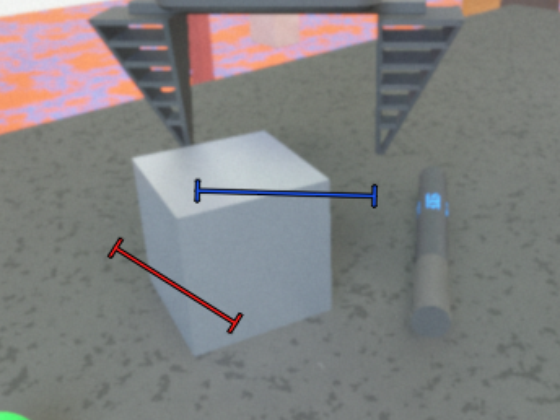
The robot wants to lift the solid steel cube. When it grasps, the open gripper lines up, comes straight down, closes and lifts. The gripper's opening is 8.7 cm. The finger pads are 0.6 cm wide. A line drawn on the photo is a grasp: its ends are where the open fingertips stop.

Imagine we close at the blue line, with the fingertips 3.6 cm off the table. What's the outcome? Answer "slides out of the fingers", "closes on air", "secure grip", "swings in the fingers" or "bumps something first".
slides out of the fingers
